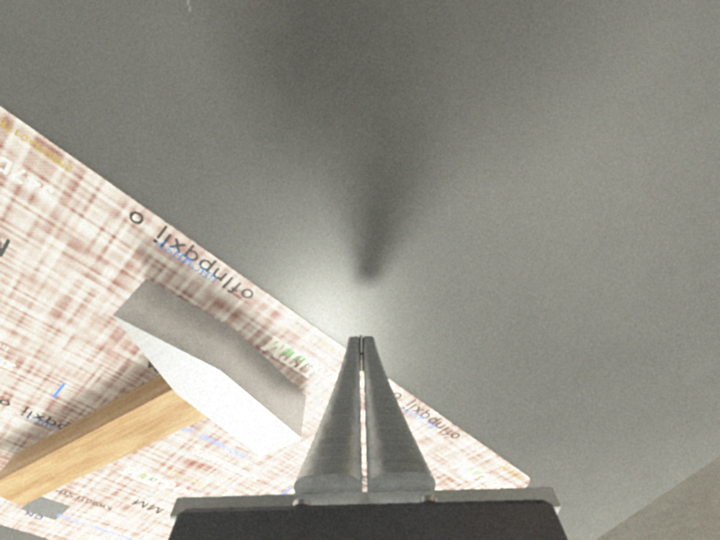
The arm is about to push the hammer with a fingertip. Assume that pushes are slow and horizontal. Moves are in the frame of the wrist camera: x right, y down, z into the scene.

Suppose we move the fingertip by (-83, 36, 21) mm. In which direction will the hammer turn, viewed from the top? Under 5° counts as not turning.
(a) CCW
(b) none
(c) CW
b

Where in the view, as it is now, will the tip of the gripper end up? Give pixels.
(200, 403)

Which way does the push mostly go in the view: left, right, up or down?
left

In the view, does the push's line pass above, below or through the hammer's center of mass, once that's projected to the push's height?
Through it

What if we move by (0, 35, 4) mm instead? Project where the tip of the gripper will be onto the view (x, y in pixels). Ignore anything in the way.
(361, 414)

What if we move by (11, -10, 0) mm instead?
(385, 320)
